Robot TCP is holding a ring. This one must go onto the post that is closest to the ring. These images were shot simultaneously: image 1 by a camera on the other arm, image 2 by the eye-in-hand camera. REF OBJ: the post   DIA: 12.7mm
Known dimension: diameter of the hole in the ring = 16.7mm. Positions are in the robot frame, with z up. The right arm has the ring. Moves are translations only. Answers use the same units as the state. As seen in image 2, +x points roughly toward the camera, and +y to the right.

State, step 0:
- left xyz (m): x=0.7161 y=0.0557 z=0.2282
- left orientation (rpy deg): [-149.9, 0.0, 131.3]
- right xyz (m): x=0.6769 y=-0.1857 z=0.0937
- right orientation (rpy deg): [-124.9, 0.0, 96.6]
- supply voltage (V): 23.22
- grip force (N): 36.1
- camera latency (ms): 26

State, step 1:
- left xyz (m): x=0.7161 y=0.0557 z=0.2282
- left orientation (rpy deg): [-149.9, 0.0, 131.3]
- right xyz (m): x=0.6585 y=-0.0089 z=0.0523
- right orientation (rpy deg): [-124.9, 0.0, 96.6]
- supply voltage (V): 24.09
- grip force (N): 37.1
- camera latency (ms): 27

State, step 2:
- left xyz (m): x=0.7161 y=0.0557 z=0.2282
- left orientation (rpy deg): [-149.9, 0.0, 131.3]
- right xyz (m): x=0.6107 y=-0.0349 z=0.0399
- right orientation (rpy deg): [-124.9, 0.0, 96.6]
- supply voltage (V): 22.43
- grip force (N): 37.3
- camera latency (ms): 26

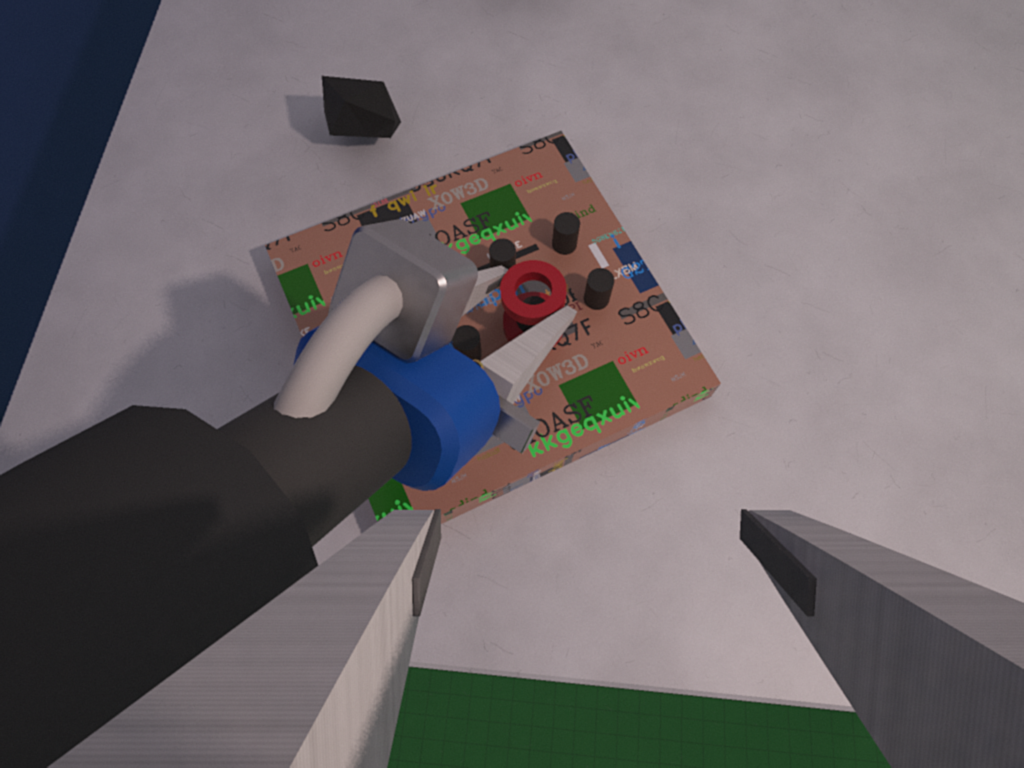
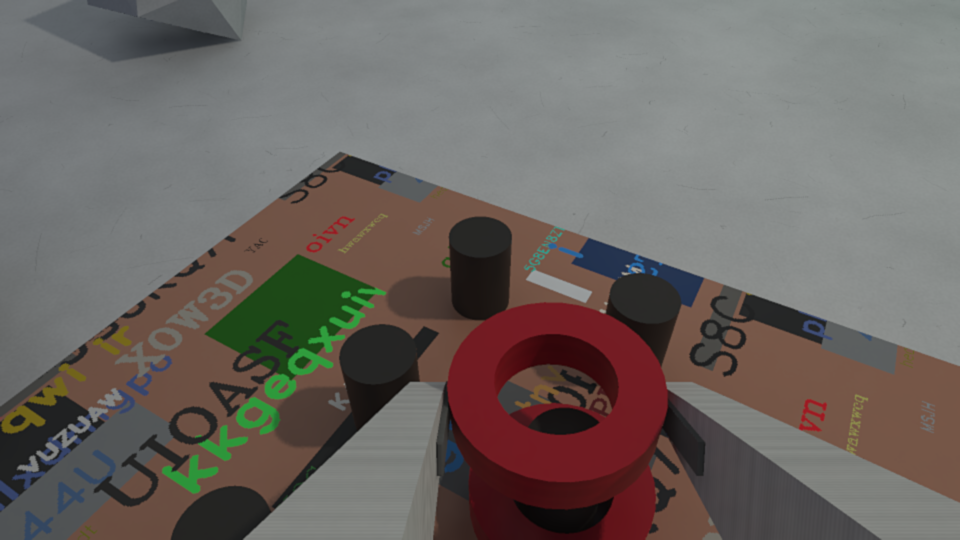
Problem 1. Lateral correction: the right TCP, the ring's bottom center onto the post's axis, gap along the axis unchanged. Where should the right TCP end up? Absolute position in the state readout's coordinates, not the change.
x=0.6126 y=-0.0323 z=0.0399
